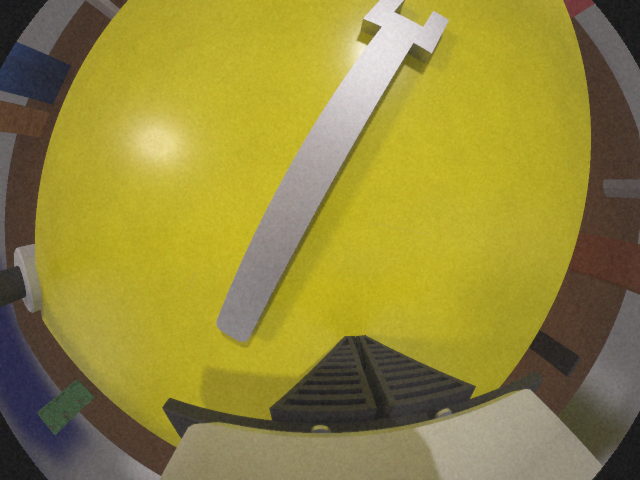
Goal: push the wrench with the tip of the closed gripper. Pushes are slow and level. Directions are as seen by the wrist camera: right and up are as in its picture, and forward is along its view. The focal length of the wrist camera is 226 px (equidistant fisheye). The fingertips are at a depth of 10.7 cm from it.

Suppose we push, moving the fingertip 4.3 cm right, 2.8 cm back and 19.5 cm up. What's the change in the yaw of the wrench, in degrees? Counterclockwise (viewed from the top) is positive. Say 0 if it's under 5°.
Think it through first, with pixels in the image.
The push goes from [354, 342] to [417, 12].
In the image, it goes mostly up.
The center of mass is at [348, 112].
The push's line passes right of the center of mass.
Pushing up, right of the center of mass, turns it counterclockwise.
Answer: 12
